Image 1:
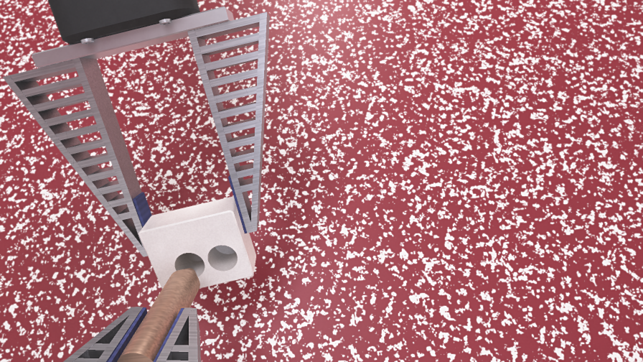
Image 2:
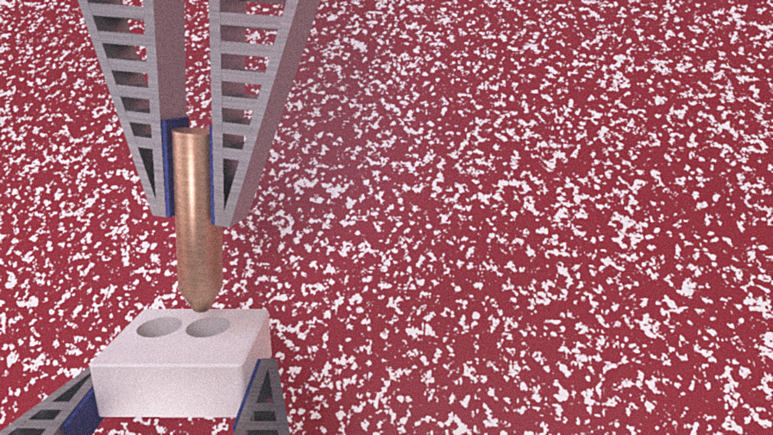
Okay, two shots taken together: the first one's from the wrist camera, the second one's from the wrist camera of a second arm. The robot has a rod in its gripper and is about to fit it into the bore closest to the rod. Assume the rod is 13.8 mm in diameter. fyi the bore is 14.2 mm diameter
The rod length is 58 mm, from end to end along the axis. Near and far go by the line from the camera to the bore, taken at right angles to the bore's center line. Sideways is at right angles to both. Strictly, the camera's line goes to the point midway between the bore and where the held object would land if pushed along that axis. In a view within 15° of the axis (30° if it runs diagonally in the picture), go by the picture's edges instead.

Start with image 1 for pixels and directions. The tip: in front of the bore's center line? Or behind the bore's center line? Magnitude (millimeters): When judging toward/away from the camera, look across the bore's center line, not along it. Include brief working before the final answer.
Image 1: tip at [190, 272], bore at [189, 265]
Image 2: tip at [201, 309], bore at [208, 326]
Let g be the gap along the axis, d the offset away from image 1's camera, and s the offset to the right in image 1
s ≈ 1.5 mm
In image 1 it looks 2.8 mm out along the axis: 0.55 g + 0.83 d - 0.01 s = 2.8
In image 2 it looks 6.0 mm out along the axis: 0.89 g + 0.23 d + 0.39 s = 6.0
Solving: g = 6.3 mm, d = -0.8 mm
Final answer: in front, 0.8 mm

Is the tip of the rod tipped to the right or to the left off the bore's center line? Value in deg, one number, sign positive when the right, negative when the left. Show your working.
Tip at [190, 272]
50 mm back along its center line: [146, 350]
If it were straight, that would be at [159, 349]
The difference has a component of 10.9 px to the left
At about 2.89 px/mm, that's 10.9 / 2.89 = 3.8 mm
Its tail end leans asin(3.8 / 50) = 4° that way, so its tip points to the right
Final answer: 4

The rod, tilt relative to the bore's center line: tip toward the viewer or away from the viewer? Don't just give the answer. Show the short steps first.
If it were straight, the rod would be seen about 34° from end-on
It's seen about 37° from end-on
Its tail end leans 37 - 34 = 3° away from the viewer, so its tip points toward the viewer
Final answer: toward
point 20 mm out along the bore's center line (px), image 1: [179, 290]
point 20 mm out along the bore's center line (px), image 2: [201, 270]
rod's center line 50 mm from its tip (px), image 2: [197, 158]
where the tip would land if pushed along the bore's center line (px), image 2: [203, 326]
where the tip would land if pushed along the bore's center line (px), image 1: [193, 265]
